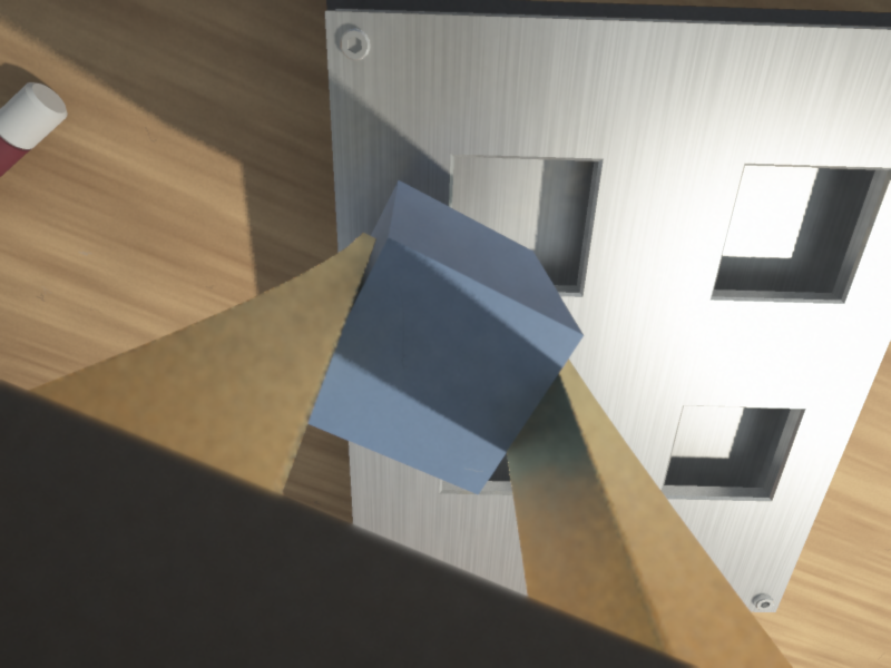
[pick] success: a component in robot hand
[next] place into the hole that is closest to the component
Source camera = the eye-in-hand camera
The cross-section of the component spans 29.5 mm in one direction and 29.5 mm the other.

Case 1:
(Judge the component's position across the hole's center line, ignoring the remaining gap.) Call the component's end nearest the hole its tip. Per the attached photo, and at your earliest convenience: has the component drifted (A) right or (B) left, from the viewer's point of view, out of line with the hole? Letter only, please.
B
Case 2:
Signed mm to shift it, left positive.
-19.6 mm
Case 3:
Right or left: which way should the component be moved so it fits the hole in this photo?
right
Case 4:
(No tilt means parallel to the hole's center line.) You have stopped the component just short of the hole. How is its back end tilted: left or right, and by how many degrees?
Right, 3°
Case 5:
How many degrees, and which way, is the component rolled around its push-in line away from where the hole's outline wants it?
26° clockwise.
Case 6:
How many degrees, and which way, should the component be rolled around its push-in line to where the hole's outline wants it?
26° counterclockwise.
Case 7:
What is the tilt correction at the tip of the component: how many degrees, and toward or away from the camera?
5° toward the camera
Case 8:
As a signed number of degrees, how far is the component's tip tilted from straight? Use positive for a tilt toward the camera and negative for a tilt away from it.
-5°
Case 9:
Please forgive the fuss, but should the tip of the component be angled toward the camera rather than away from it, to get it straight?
Yes
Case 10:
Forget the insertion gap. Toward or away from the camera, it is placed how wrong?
Too far away from the camera
